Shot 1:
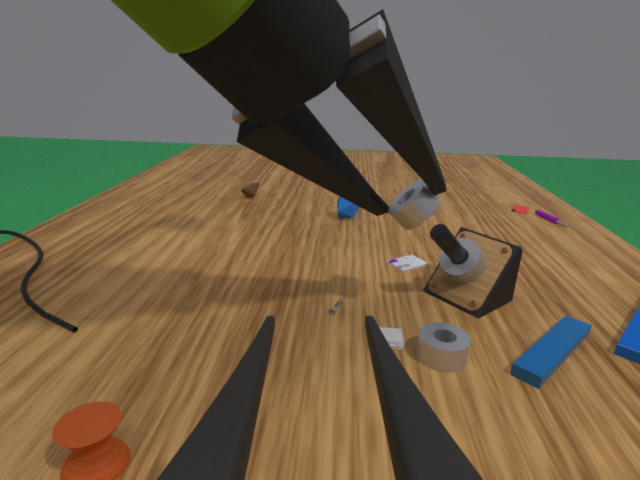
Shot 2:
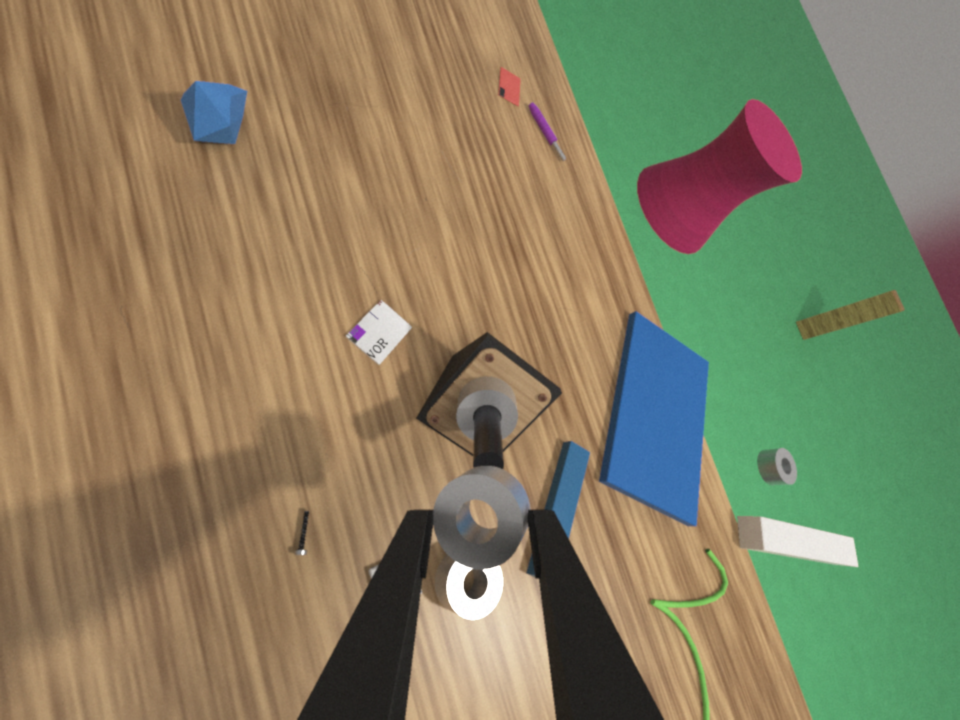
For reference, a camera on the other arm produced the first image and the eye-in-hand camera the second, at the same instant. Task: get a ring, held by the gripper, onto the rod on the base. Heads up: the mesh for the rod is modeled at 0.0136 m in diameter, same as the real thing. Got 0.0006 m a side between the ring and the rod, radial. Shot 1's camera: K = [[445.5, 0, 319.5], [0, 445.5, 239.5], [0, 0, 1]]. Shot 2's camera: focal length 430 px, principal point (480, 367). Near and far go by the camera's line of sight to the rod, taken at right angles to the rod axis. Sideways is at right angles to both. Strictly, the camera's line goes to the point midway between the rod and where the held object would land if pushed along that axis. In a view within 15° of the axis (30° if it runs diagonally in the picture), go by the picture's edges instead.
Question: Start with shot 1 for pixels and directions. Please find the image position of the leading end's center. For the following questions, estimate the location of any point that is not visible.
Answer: (421, 213)
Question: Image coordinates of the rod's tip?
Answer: (438, 232)
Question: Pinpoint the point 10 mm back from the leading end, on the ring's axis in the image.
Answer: (412, 203)
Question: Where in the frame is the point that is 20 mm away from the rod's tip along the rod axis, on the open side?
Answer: (427, 218)
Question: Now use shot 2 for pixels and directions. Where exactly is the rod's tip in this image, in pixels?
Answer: (488, 464)
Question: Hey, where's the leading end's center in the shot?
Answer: (488, 508)
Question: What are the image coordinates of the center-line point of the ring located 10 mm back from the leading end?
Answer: (481, 516)
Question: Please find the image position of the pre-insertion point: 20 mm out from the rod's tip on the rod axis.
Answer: (489, 496)
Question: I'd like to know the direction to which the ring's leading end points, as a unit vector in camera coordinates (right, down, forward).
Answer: [0.27, 0.04, 0.96]
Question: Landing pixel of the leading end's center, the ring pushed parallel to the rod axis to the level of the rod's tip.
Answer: (487, 463)
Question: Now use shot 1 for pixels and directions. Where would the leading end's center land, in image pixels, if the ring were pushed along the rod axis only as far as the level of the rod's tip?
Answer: (437, 231)
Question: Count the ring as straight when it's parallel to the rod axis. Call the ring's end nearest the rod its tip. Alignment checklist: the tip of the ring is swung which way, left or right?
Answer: right
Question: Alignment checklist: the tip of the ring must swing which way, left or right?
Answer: left
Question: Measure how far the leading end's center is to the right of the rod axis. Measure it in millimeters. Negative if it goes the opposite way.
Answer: 0
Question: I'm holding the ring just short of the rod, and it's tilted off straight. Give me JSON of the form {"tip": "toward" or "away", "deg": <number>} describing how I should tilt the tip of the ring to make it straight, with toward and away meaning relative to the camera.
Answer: {"tip": "away", "deg": 30}
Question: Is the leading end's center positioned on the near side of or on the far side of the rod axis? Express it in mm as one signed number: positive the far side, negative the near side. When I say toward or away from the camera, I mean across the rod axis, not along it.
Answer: +1
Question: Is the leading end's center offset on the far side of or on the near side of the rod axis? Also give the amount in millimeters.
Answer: 1 mm to the far side
